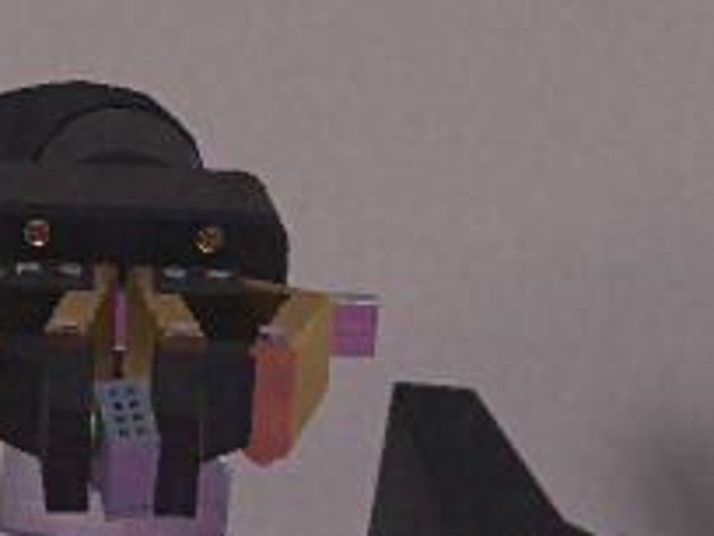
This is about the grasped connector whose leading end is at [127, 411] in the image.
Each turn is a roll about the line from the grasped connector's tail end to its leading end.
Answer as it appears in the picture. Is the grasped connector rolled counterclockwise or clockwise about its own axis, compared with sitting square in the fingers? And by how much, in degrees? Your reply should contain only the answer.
11.8 deg counterclockwise
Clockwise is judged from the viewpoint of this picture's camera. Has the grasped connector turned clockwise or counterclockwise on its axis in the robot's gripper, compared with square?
counterclockwise
